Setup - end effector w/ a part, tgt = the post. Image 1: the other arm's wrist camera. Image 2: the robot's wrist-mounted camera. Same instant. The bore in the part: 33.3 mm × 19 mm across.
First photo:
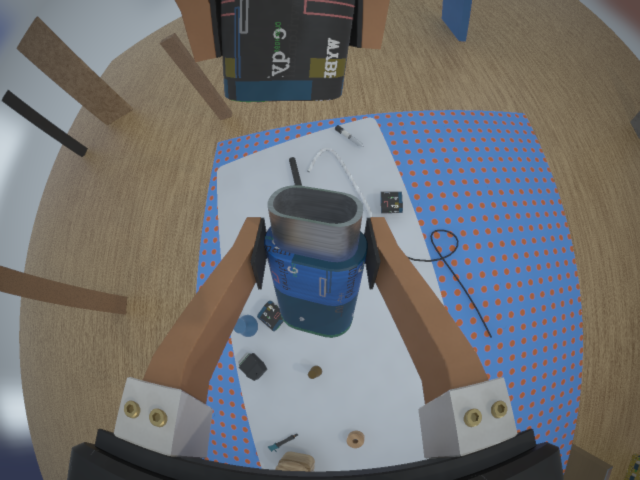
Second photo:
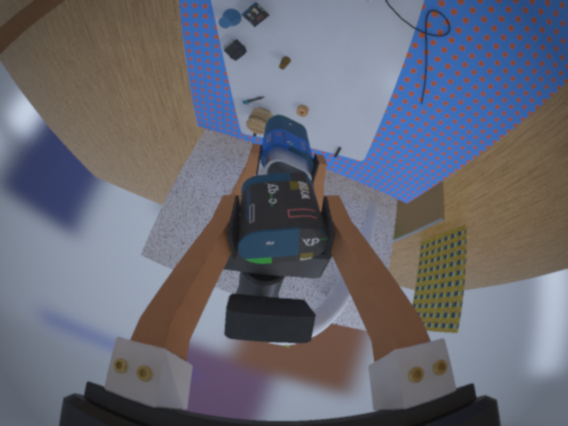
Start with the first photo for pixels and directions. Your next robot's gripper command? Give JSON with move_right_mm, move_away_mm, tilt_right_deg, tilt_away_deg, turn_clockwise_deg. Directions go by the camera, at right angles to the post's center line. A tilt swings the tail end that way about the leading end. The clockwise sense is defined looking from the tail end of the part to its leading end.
{"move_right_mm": 8.1, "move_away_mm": -13.7, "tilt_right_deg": -5, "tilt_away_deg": 3, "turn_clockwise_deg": 29}
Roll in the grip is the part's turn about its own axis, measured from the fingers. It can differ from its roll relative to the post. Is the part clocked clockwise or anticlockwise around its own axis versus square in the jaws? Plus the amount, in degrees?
anticlockwise, 1 degree
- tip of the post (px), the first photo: (314, 203)
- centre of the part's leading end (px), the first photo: (283, 90)
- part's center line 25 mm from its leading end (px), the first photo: (287, 12)
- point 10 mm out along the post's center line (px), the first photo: (314, 178)
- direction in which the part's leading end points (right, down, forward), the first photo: [-0.09, 0.67, 0.74]
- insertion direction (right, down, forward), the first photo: [0.01, 0.70, 0.72]
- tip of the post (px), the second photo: (288, 175)
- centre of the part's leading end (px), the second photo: (277, 190)
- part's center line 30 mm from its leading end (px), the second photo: (282, 238)
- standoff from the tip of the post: 34.8 mm
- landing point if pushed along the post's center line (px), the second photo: (277, 156)
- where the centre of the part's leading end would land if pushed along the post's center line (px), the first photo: (290, 182)
